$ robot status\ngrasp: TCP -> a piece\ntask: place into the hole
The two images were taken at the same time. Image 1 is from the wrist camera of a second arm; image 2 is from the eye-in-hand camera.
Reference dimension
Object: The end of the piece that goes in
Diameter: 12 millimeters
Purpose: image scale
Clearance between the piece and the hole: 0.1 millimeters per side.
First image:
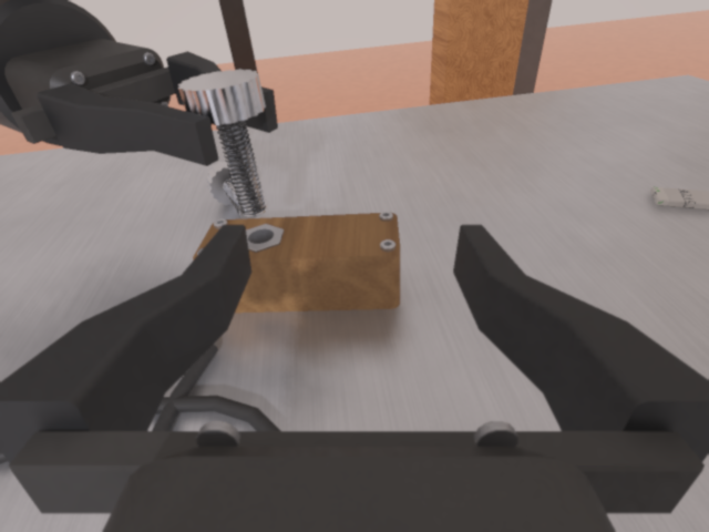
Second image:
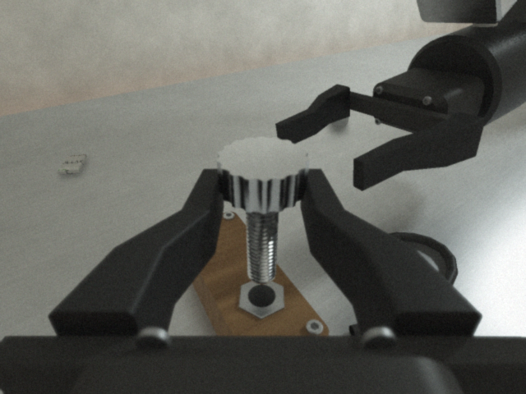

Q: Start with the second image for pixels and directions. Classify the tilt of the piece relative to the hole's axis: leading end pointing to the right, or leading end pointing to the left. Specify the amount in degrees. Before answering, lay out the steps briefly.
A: Leading end at [261, 273]
50 mm back along its center line: [262, 168]
If it were straight, that would be at [262, 167]
The difference has a component of 0.5 px to the right
At about 3.12 px/mm, that's 0.5 / 3.12 = 0.2 mm
Its top leans asin(0.2 / 50) = 0° that way
Final answer: 0°

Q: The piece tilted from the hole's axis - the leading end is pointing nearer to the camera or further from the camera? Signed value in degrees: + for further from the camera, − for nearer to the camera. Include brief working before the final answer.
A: If it were straight, the piece would be seen about 42° from end-on
It's seen about 41° from end-on
Its top leans 42 - 41 = 1° nearer to the camera, so its leading end points further from the camera
Final answer: 1

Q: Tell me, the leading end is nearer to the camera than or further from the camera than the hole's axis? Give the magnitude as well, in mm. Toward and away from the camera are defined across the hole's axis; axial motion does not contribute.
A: 0.1 mm further
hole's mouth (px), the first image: [261, 236]
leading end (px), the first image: [254, 210]
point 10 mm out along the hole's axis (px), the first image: [256, 217]
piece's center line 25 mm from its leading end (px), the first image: [239, 157]
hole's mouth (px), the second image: [261, 295]
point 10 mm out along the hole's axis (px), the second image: [261, 280]
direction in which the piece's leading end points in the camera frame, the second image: [0.00, 0.81, 0.59]
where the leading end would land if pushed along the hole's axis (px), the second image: [261, 295]
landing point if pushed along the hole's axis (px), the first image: [261, 236]

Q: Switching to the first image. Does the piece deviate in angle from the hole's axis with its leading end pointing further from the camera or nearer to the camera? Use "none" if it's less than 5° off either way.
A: none
